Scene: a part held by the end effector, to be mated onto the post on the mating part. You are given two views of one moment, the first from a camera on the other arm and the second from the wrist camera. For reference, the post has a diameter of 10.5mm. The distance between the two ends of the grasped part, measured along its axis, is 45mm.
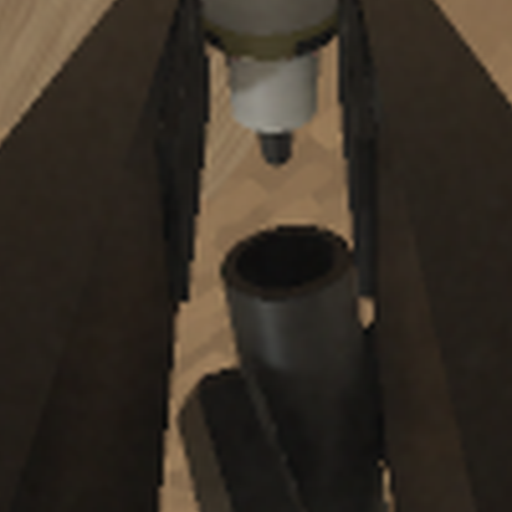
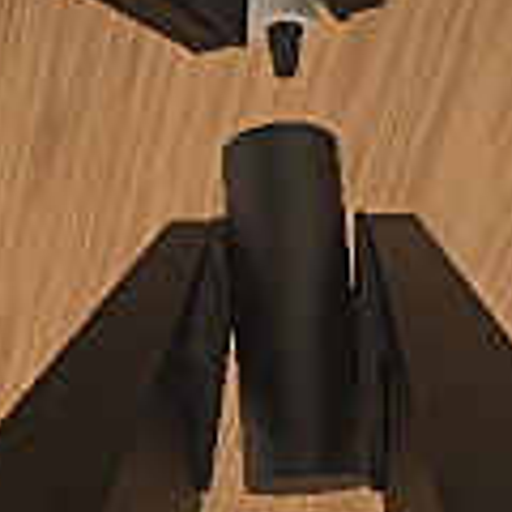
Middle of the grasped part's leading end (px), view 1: [285, 259]
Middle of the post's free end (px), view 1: [277, 157]
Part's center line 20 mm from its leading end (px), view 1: [308, 392]
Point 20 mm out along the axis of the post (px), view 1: [283, 291]
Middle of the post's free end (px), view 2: [285, 74]
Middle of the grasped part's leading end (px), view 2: [279, 149]
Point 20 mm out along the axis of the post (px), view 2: [289, 214]
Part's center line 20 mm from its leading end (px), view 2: [291, 290]
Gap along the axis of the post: 11.9 mm
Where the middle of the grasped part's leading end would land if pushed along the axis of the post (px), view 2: [276, 63]
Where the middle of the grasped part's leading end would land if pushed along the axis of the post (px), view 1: [282, 176]
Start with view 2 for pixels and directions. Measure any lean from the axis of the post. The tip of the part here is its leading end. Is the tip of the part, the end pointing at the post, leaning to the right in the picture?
No
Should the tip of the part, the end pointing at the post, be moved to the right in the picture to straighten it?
Yes
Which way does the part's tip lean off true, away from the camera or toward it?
Away
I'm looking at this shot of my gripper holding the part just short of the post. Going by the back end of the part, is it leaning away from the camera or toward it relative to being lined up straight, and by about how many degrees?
Toward the camera, 8°
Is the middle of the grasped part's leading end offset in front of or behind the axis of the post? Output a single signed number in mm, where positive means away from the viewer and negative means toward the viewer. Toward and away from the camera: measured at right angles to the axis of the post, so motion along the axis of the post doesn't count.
-3.6
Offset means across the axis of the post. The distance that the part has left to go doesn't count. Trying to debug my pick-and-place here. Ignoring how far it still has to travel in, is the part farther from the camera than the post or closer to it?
Closer
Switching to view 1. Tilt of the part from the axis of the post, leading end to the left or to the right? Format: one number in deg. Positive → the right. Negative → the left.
-6
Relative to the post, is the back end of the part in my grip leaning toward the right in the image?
Yes
